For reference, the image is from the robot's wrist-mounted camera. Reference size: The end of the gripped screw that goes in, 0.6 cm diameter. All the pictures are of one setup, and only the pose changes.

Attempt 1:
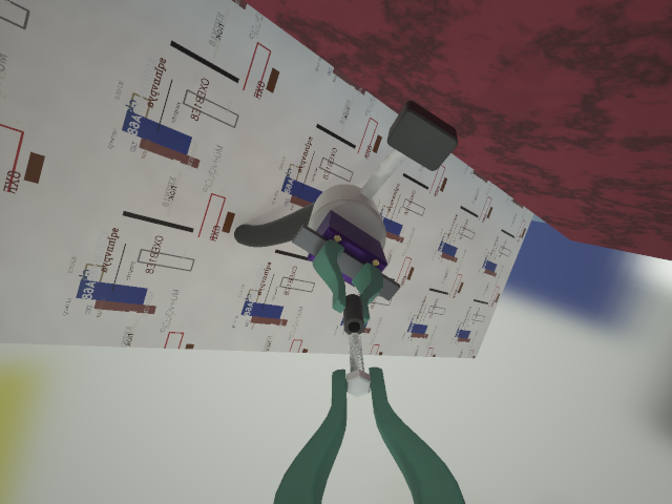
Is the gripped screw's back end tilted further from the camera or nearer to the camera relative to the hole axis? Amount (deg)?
0.0°
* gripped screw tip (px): [354, 337]
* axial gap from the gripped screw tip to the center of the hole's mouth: 8.4 mm

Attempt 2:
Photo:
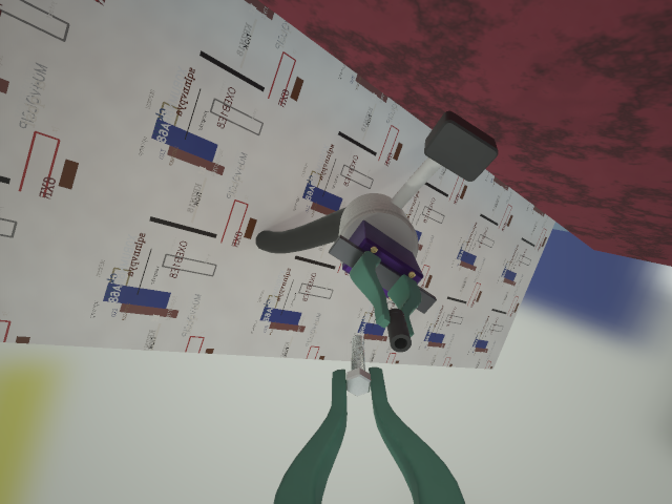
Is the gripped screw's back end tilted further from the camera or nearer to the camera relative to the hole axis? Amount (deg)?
2.8° nearer
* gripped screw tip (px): [358, 339]
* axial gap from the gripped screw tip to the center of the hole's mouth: 2.5 mm
